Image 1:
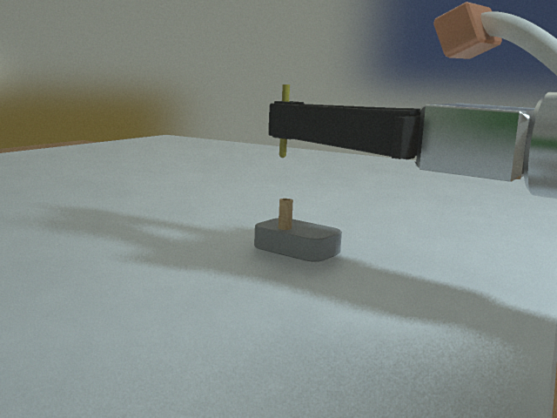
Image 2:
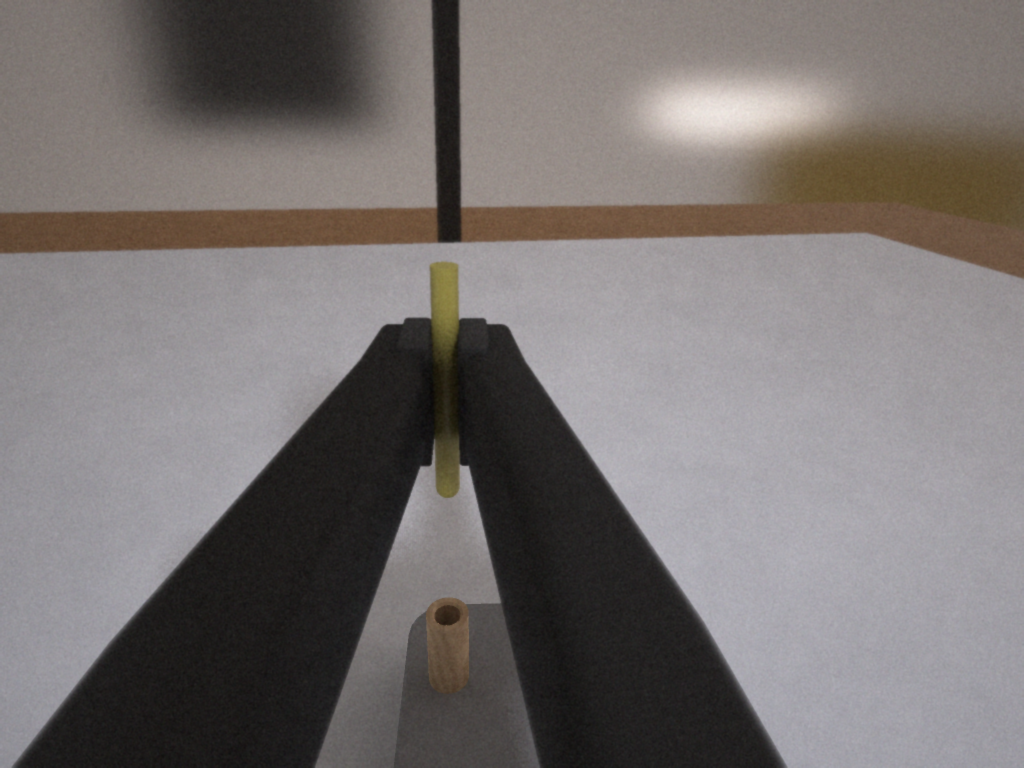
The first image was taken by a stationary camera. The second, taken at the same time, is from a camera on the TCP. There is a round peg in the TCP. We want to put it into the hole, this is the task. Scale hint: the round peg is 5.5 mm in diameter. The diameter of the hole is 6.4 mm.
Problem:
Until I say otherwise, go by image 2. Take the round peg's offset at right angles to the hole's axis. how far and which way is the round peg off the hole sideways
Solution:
1 mm right

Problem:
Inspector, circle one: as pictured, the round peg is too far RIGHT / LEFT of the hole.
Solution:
Right

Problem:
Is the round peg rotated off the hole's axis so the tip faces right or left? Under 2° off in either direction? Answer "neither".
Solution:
neither

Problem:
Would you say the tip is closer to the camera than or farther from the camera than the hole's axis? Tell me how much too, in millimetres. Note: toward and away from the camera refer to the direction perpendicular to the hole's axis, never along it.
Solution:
6 mm farther

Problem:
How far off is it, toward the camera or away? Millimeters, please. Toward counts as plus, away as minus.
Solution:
-6 mm
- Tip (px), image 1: (282, 157)
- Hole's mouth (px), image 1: (286, 199)
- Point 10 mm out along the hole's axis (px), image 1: (287, 186)
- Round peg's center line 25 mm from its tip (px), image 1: (284, 124)
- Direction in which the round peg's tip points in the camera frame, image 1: [-0.05, 0.98, 0.21]
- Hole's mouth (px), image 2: (447, 613)
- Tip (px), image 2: (448, 495)
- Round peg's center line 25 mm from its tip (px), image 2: (446, 398)
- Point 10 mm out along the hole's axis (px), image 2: (446, 582)
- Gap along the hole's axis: 31 mm
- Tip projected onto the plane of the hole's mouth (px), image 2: (450, 595)
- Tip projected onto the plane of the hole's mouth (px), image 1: (280, 198)

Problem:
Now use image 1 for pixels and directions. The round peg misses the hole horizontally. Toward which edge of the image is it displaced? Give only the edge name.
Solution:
left

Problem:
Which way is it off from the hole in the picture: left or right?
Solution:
Left
